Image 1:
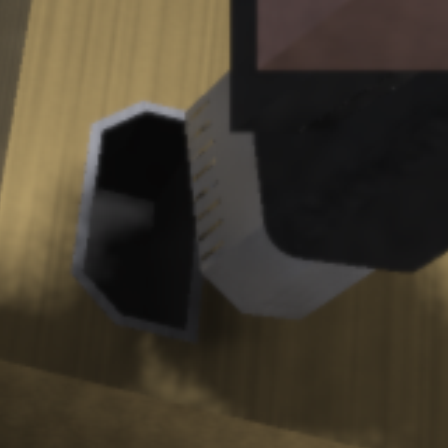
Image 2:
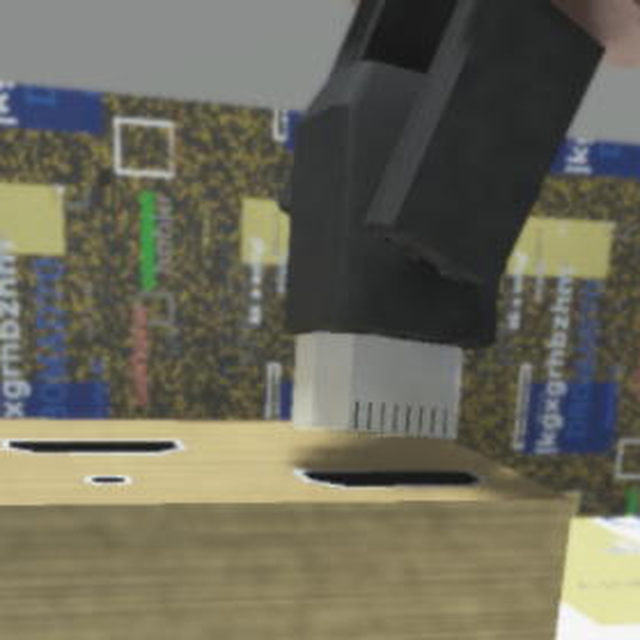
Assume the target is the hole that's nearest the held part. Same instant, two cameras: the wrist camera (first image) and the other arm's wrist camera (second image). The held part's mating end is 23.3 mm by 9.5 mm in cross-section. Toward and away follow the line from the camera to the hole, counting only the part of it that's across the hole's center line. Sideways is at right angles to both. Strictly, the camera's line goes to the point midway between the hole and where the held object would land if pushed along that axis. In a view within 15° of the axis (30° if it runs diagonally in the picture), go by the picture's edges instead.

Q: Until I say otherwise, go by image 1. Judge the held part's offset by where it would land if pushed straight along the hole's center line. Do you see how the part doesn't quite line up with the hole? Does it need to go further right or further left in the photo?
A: It needs to go further left.
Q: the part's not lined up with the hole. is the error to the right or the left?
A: to the right
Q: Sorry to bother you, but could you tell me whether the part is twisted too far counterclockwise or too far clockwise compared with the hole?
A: Counterclockwise
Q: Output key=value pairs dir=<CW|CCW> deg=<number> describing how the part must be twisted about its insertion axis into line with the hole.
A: dir=CW deg=13
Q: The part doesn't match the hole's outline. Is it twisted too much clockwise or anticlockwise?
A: anticlockwise
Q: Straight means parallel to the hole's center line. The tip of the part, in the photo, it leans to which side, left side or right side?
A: left
